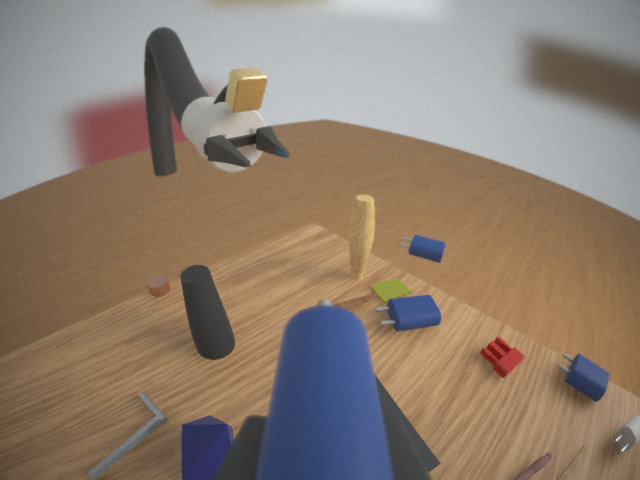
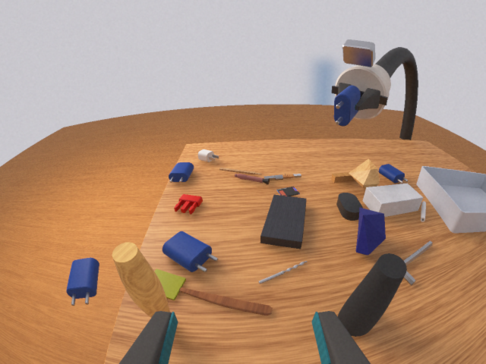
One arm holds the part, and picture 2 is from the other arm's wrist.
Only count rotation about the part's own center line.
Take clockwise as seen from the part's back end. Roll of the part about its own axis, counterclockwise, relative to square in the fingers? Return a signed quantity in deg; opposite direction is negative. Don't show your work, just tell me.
-2

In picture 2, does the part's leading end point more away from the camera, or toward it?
toward

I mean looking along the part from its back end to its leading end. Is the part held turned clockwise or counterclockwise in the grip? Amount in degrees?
2 degrees clockwise
